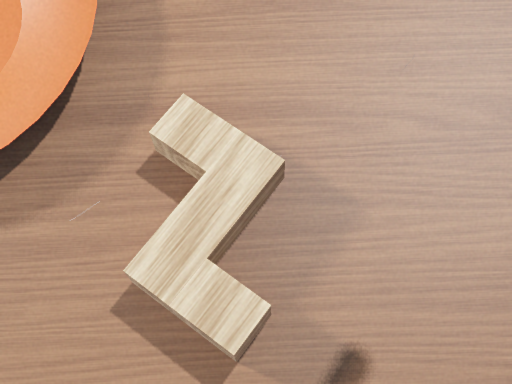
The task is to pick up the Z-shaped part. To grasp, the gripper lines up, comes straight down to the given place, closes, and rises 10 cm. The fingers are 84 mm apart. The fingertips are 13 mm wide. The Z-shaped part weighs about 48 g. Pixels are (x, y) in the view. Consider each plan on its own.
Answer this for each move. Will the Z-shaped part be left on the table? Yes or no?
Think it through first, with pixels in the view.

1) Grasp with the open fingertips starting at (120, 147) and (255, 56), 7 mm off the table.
Way in: clear.
The fingers overlap it by 13 mm from their tips.
They only catch its edge, so the first finger pushes it aside.
Answer: Yes

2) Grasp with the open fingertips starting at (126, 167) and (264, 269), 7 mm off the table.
Way in: clear.
The fingers overlap it by 13 mm from their tips.
Width at the pads: 25 mm
Once gripped, the pads press on it head-on.
Weight: about 48 g
Center of mass: (208, 221), 2 mm horizontally from the middle of where it's gripped
The pads can hold that.
Answer: No
